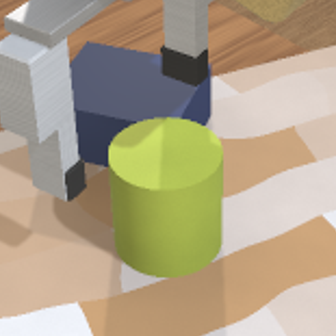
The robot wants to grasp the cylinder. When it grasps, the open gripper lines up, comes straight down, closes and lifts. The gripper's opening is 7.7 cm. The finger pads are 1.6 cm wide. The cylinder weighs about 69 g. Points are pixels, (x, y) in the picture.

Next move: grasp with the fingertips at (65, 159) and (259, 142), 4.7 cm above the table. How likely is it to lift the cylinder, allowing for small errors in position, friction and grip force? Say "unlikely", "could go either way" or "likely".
could go either way
